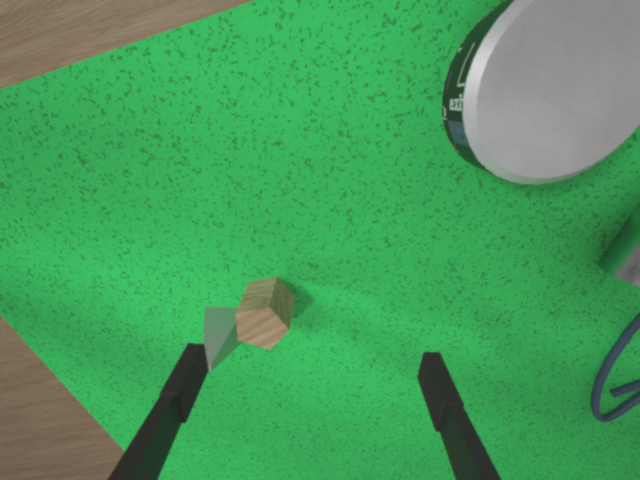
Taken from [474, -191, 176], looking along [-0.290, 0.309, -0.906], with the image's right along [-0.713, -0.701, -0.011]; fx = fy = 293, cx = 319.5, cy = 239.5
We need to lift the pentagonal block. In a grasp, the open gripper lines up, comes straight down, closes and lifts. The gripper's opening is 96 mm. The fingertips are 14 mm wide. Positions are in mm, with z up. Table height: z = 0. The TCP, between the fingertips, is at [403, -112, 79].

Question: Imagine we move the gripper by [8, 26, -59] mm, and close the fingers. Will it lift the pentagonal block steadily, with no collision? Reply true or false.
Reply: true
